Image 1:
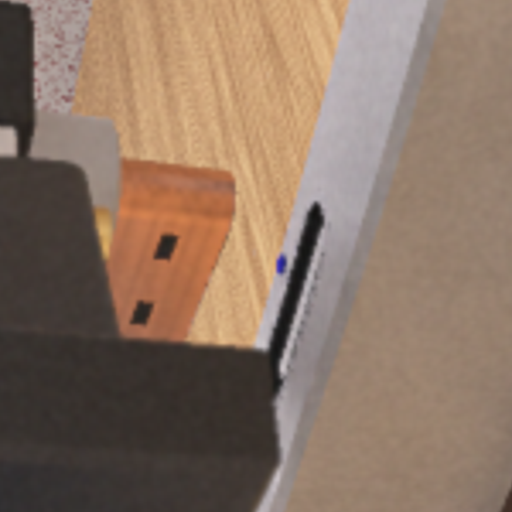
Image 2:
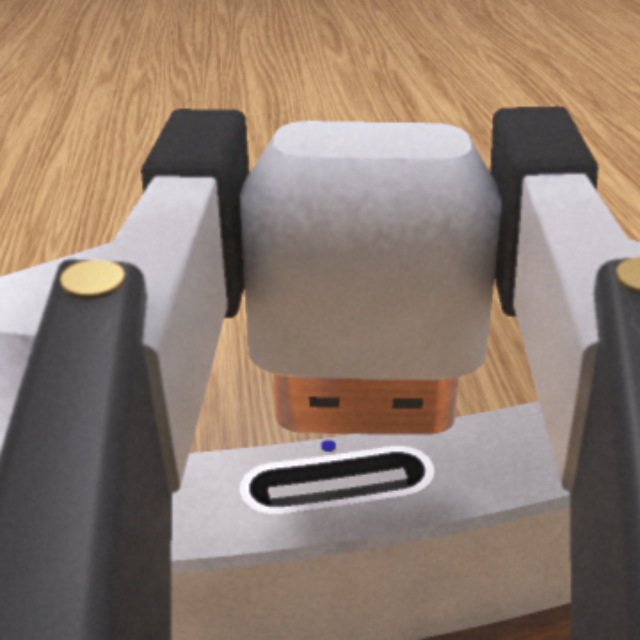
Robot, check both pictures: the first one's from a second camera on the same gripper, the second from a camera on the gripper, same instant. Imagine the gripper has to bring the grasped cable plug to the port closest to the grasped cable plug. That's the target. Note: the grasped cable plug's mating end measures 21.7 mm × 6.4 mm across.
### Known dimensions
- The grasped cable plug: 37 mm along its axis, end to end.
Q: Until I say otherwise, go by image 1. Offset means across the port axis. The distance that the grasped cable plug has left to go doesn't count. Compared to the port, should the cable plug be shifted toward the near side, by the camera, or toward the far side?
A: Toward the far side, 1.6 mm.

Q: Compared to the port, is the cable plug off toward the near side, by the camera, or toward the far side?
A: Toward the near side, 1.6 mm.

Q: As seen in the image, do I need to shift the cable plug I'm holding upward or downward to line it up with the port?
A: downward

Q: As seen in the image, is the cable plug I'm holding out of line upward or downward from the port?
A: upward
